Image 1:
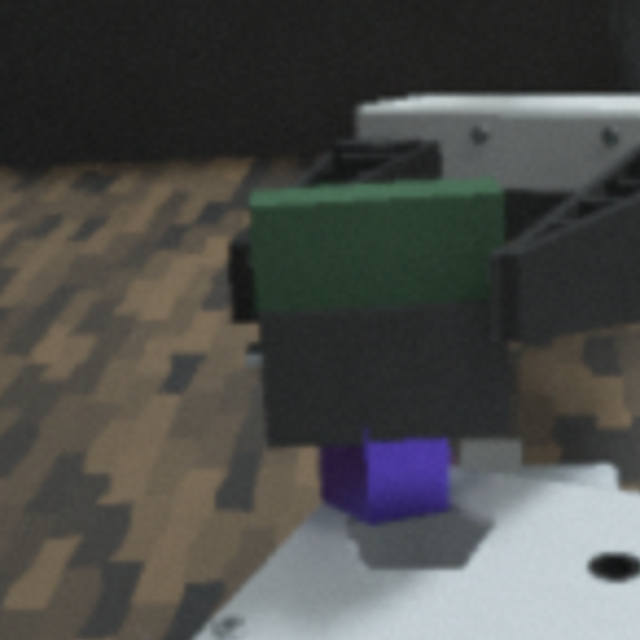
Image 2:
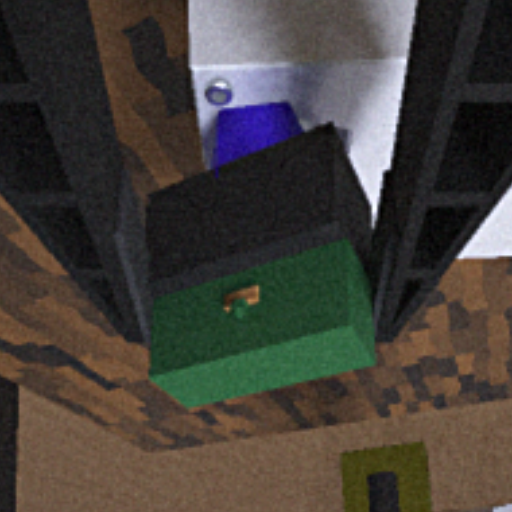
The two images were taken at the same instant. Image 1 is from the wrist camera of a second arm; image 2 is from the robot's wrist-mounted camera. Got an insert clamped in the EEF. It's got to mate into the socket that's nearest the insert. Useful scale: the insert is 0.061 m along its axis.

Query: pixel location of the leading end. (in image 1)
(390, 500)

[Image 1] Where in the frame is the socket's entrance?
(418, 534)

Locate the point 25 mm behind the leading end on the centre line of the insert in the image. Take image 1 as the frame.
(384, 377)

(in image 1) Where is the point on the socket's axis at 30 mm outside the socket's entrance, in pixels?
(411, 390)

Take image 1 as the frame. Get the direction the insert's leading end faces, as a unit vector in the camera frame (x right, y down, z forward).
[0.06, 0.96, 0.29]

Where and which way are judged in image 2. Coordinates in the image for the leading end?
(261, 143)

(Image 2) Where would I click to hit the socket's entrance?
(297, 160)

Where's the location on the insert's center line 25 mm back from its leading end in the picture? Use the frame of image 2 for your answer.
(260, 230)

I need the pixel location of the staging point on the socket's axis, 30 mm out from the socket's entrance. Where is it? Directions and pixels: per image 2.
(304, 270)

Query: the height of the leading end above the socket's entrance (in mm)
2

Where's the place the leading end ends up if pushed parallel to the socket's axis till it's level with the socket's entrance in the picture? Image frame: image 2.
(261, 137)

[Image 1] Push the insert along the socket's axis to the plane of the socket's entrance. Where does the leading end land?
(391, 507)

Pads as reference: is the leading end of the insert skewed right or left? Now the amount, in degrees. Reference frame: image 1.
0 deg

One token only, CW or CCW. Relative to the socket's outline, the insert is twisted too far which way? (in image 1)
CCW

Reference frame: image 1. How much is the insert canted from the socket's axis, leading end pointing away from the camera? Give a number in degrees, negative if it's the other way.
-7

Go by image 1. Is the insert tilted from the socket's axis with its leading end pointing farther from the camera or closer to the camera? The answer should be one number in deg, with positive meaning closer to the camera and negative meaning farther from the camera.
7

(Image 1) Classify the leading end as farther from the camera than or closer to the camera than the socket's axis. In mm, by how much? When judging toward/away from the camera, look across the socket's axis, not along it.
11 mm farther

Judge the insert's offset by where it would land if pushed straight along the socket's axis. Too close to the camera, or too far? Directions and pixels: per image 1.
Too far.

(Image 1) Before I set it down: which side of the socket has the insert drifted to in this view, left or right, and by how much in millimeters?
Left, 5 millimeters

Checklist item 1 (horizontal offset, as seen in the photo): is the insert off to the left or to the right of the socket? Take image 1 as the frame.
Left
